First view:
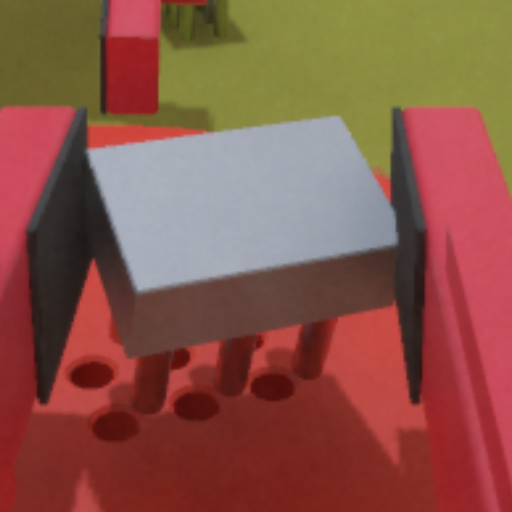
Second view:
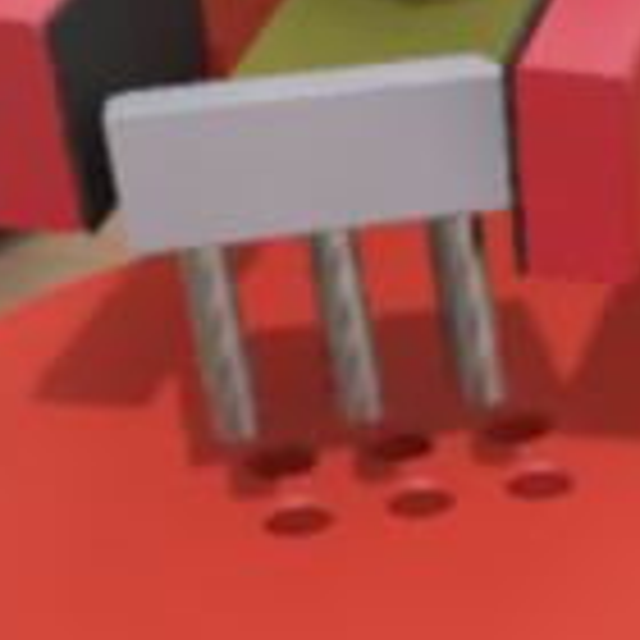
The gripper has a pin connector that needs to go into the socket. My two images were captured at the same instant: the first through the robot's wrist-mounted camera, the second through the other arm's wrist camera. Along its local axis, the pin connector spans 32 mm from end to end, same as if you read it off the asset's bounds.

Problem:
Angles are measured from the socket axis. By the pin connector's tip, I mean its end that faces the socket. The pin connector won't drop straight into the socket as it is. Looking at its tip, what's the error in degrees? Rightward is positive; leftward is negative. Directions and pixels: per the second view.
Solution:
+2°

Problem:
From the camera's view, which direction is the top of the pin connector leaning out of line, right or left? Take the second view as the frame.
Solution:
Left

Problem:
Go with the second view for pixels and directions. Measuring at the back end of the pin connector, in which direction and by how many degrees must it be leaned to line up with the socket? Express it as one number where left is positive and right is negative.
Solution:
-2°

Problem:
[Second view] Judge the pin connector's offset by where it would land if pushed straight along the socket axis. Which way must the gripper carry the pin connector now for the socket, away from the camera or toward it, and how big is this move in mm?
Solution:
Toward the camera, 3 mm.

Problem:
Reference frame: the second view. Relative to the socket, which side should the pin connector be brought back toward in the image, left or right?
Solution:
Right

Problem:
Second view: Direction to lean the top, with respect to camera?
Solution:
Toward the camera.

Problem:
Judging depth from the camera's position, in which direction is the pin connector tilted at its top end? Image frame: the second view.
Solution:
Away from the camera's position
